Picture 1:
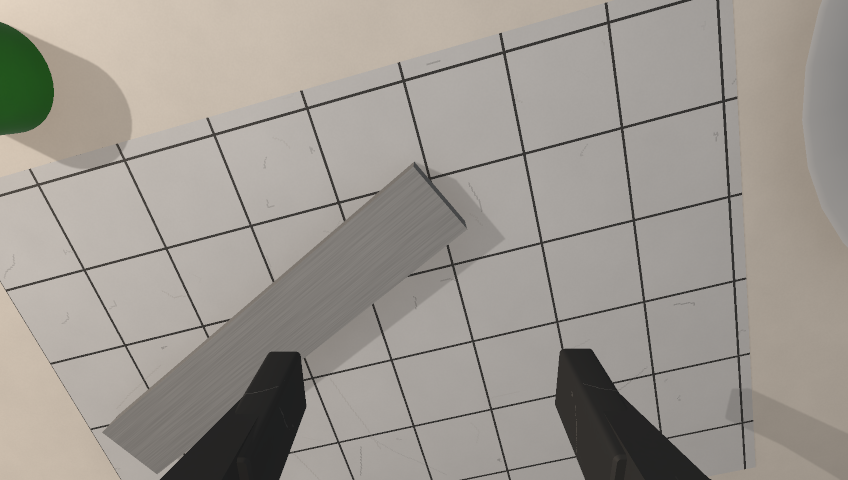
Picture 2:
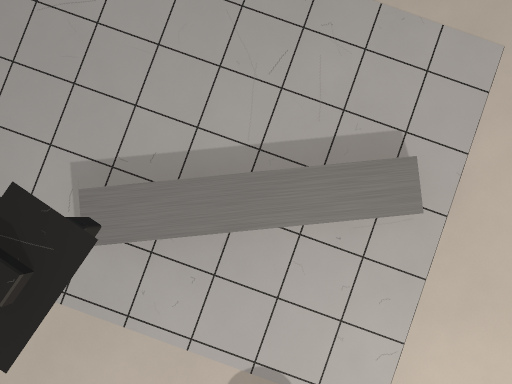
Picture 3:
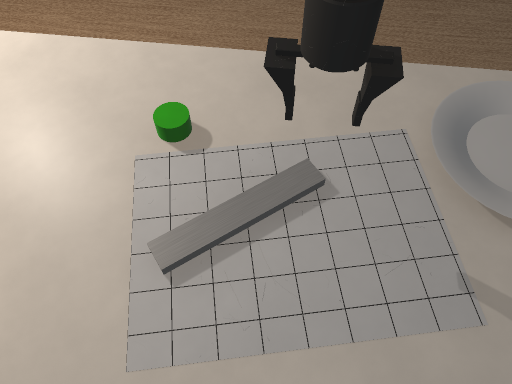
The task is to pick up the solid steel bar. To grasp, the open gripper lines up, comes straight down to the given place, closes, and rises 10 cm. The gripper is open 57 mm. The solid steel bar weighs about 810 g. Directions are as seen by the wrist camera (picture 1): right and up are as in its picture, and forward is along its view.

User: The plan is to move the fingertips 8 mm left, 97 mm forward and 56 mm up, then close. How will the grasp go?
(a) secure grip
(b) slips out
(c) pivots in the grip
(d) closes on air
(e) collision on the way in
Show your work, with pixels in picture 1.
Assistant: Open fingertips: (343, 184) and (473, 182)
Their height above the table: 7 mm
Way in: clear.
The fingers overlap it by 6 mm from their tips.
They meet a corner or a slope.
That's too steep for friction to hold.
Answer: b

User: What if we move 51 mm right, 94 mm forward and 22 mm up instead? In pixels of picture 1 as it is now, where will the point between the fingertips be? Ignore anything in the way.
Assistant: (545, 260)

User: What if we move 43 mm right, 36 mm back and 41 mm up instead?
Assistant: (726, 177)

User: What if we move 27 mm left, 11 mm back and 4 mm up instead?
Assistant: (297, 374)

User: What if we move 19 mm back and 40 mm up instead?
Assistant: (431, 191)

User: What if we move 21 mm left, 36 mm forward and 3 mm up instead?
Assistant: (360, 333)

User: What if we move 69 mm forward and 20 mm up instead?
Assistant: (427, 269)

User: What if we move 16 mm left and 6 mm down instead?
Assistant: (358, 404)

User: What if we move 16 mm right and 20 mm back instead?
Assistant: (518, 412)
